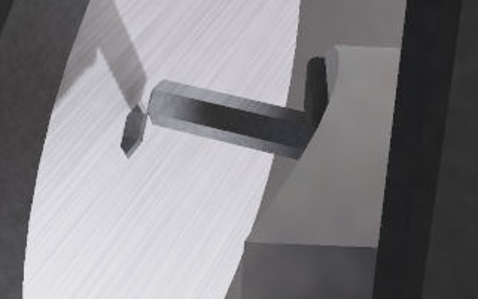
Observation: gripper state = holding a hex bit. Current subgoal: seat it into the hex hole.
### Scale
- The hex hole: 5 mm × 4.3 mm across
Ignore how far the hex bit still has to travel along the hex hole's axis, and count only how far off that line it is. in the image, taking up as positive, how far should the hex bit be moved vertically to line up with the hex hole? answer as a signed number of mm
-3.0 mm
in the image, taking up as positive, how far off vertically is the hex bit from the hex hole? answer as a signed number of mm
+3.0 mm
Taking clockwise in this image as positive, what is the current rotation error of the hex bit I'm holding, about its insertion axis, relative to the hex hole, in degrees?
+6°
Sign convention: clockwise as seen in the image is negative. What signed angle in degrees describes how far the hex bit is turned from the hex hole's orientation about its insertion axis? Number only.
-6
